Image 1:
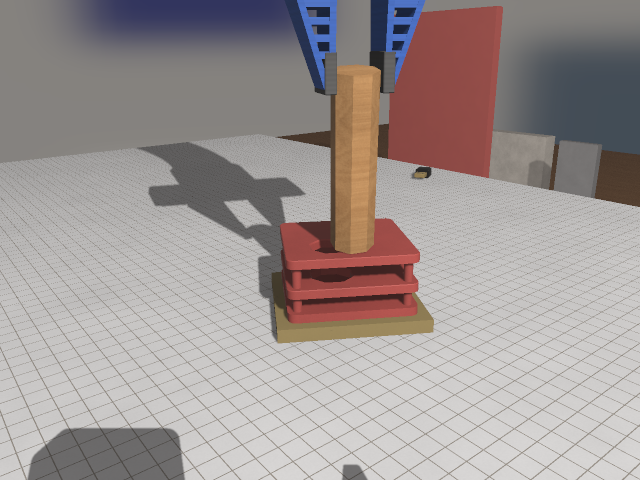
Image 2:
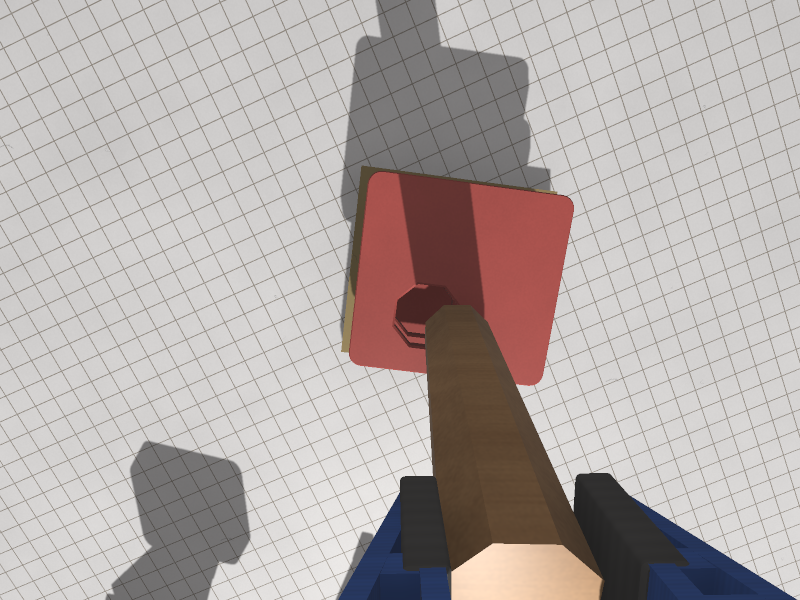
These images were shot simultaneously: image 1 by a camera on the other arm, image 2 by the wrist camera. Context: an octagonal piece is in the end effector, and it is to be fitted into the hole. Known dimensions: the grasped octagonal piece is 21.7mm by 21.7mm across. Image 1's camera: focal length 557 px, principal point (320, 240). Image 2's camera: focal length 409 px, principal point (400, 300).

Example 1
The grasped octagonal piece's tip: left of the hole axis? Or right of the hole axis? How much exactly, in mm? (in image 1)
right, 11.3 mm
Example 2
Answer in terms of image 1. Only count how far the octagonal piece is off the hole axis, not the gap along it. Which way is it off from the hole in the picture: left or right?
Right
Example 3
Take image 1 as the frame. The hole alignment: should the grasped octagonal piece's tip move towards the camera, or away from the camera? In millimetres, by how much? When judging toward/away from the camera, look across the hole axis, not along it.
away, 2.7 mm
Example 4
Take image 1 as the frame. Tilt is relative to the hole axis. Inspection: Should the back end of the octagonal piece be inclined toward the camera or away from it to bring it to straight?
The back end should be inclined 11° away from the camera.
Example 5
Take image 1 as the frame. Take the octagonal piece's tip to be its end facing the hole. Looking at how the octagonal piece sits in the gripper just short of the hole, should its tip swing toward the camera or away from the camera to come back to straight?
Its tip should swing 11° toward the camera.
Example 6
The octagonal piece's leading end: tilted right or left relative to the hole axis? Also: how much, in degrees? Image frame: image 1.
0°
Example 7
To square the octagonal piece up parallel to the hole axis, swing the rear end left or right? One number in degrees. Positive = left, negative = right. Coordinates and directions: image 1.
0
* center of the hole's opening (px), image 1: (331, 245)
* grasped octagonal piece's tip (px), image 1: (352, 243)
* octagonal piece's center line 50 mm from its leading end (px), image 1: (353, 156)
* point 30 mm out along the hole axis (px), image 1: (331, 192)
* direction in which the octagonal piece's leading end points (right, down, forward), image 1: [0.01, 0.87, 0.49]
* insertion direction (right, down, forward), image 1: [0.01, 0.95, 0.32]
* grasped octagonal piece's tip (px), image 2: (456, 334)
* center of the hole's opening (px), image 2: (427, 316)
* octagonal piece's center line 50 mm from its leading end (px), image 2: (476, 419)
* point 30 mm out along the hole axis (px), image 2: (435, 337)
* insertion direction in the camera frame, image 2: [-0.01, -0.15, 0.99]
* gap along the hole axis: 2.3 mm
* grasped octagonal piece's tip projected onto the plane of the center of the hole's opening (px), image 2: (455, 332)
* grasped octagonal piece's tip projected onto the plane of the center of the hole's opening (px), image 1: (352, 247)
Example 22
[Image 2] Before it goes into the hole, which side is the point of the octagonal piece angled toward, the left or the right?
It's angled toward the right.
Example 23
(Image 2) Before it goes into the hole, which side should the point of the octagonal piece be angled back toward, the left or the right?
It should be angled back toward the left.
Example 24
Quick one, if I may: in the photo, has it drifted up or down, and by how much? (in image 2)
Down, 5.7 mm
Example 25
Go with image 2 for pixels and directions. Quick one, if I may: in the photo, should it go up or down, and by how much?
Up, 5.7 mm
